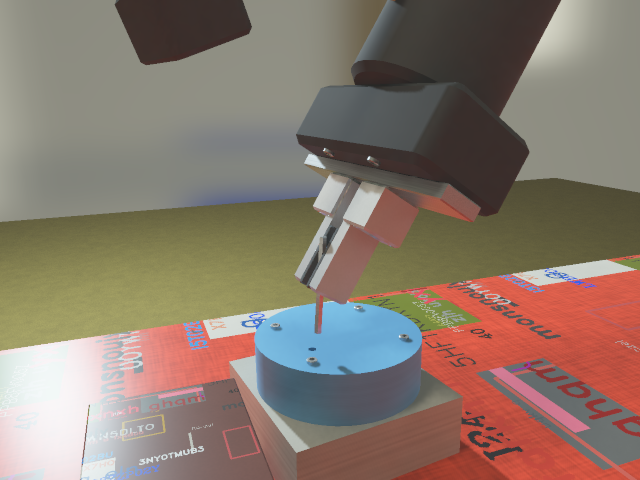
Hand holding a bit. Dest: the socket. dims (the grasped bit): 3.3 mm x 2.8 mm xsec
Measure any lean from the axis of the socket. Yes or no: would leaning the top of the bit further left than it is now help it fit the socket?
yes
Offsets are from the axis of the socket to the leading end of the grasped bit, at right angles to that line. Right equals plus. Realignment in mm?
-2.4 mm
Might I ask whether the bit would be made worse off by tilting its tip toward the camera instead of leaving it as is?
Yes
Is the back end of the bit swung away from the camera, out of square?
Yes
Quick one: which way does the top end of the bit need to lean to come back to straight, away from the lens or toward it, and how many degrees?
Toward the lens, 6°
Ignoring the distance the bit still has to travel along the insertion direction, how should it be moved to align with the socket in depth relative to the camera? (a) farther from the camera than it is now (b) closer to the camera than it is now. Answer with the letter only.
a
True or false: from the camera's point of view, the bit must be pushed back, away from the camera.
True
